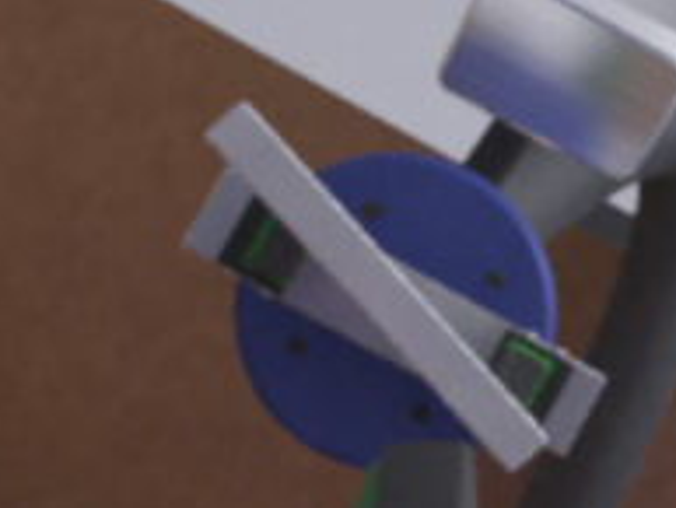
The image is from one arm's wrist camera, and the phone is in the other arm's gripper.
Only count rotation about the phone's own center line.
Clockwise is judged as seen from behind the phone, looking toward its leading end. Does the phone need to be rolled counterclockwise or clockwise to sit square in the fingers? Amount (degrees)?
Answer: clockwise, 19 deg

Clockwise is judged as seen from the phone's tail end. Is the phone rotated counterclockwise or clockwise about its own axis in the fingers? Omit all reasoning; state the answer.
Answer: counterclockwise

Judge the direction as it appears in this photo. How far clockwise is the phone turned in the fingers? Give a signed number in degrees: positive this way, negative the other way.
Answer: 19
